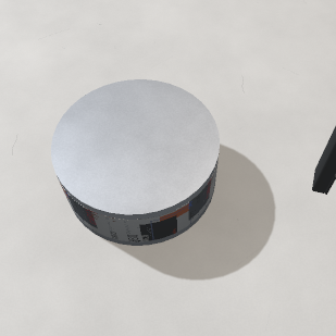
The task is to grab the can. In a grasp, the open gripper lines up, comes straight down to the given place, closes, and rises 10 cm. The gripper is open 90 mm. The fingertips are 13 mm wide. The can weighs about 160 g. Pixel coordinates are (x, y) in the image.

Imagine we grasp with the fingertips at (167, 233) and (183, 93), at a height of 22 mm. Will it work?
Yes
